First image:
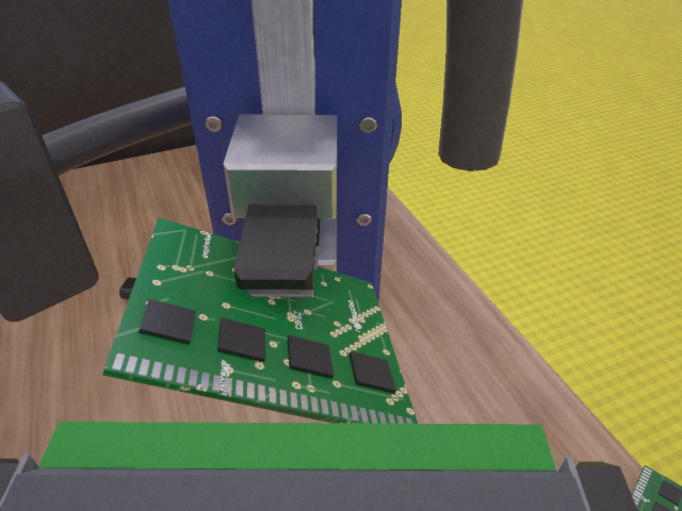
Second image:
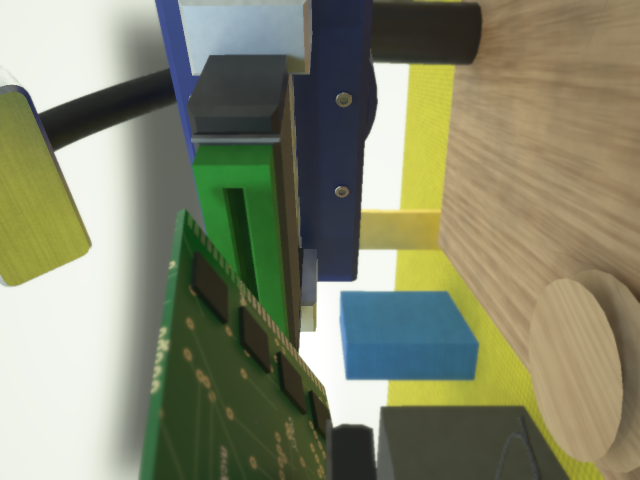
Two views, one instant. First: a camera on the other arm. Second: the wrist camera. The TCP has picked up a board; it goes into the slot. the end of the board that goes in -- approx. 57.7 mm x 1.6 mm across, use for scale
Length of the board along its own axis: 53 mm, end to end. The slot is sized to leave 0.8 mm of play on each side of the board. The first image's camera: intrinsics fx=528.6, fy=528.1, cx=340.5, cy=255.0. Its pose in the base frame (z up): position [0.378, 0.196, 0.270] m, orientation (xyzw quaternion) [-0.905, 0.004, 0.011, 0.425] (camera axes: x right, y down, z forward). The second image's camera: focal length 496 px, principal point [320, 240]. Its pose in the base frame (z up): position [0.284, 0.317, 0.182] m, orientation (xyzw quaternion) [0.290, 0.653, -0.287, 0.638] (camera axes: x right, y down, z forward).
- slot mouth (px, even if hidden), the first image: [302, 447]
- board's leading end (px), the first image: [277, 409]
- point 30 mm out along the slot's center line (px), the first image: [311, 306]
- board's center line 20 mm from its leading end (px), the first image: [274, 335]
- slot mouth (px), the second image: [250, 294]
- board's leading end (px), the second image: [262, 312]
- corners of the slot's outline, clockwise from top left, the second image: [225, 189], [242, 189], [268, 368], [256, 368]
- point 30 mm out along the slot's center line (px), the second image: [232, 416]
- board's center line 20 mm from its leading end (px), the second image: [270, 389]
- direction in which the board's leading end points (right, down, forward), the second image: [-0.16, -0.55, 0.82]
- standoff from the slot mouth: 9.4 mm
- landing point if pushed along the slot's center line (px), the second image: [266, 279]
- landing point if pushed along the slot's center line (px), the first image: [271, 461]

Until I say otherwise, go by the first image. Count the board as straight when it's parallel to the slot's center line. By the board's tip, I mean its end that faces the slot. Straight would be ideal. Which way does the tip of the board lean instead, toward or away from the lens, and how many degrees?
Toward the lens, 10.8°

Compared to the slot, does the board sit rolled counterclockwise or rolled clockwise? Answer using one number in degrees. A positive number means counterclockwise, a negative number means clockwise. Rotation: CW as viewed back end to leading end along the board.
24.5

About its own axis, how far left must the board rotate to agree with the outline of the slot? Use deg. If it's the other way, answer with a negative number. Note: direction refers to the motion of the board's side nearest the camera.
24.5

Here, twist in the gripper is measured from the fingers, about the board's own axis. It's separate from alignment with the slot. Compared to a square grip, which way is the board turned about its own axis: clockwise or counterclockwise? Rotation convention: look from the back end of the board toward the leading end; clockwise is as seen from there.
counterclockwise

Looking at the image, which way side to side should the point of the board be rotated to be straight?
Left

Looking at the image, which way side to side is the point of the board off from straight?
Right

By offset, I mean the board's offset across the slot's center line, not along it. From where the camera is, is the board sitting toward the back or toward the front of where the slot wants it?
back

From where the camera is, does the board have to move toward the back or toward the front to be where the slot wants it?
front
